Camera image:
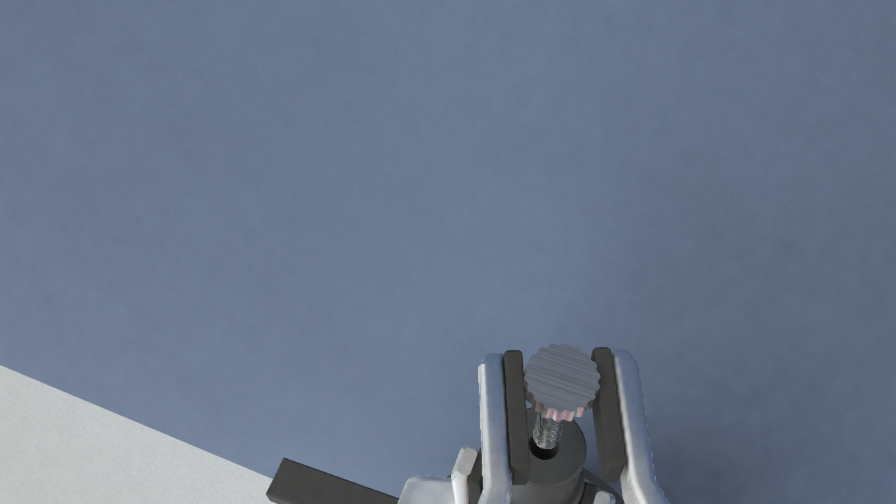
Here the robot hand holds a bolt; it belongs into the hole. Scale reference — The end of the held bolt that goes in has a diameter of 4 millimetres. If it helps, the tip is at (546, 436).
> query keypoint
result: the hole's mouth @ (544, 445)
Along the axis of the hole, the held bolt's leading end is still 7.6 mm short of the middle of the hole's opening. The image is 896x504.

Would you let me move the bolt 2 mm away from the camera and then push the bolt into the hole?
Yes. It's already straight, so go ahead.
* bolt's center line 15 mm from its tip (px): (557, 394)
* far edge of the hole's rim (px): (547, 431)
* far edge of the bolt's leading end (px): (549, 424)
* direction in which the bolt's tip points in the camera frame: [0.00, 0.55, 0.84]
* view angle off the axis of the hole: 22°
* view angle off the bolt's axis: 22°
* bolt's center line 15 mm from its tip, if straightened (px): (557, 394)
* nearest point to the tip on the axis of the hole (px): (549, 426)
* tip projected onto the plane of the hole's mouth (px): (541, 455)
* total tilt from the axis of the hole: 0°
